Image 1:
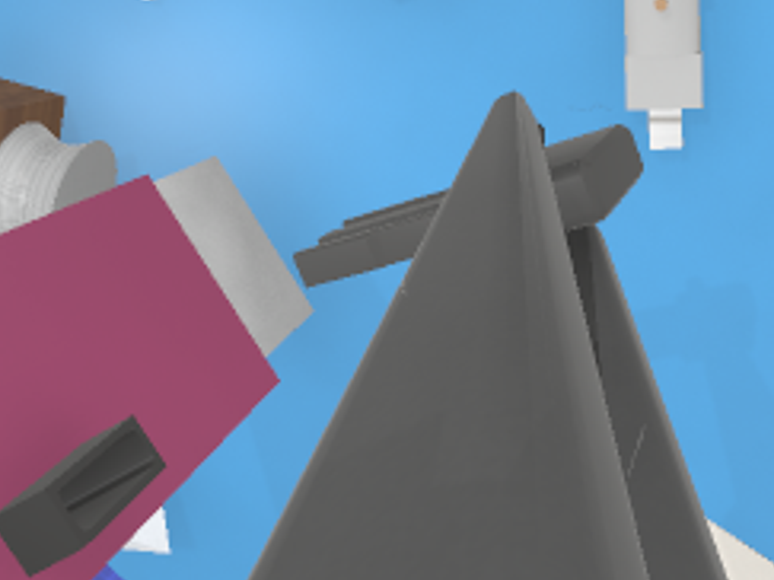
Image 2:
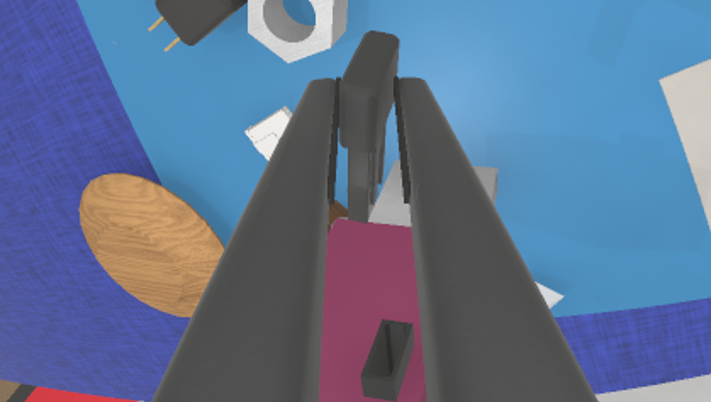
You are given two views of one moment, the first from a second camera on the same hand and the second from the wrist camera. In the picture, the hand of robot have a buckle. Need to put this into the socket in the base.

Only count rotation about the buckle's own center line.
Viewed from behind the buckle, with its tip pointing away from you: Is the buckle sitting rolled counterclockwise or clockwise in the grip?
Clockwise
